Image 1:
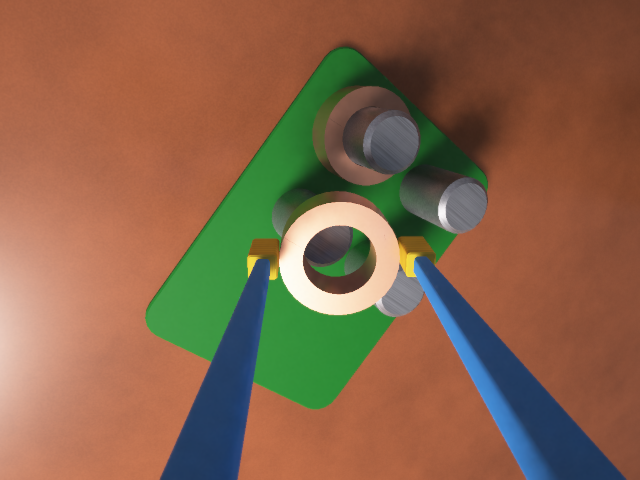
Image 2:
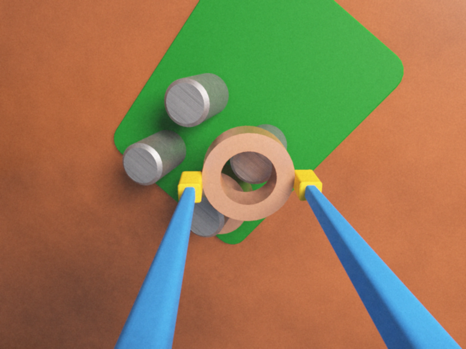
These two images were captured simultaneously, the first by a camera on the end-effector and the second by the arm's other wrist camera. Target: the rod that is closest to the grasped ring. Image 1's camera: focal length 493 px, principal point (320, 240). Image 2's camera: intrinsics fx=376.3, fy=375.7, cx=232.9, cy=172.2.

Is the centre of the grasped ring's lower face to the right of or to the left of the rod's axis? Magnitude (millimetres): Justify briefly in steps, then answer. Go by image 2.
Leading end at (246, 167), rod at (252, 162)
Gap along the axis ≈ 8.4 mm
Pushed straight on, it lands at (250, 162)
Its miss has a component of 2.2 px to the left
Scale that way ≈ 2.02 px/mm
Offset = 2.2 / 2.02 = 1.1 mm
Answer: 1.1 mm left
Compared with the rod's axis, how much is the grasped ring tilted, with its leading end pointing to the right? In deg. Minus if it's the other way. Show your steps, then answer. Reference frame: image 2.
Leading end at (246, 167)
10 mm back along its center line: (247, 174)
If it were straight, that would be at (240, 174)
The difference has a component of 6.7 px to the right
At about 2.22 px/mm, that's 6.7 / 2.22 = 3.0 mm
Its tail end leans asin(3.0 / 10) = 17° that way, so its leading end points to the left
Answer: -17
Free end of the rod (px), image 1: (325, 238)
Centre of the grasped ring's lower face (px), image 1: (336, 245)
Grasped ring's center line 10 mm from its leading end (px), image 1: (338, 255)
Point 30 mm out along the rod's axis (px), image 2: (236, 183)
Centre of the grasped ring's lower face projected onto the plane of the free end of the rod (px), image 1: (328, 238)
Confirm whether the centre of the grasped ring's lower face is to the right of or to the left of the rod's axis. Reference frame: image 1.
Right
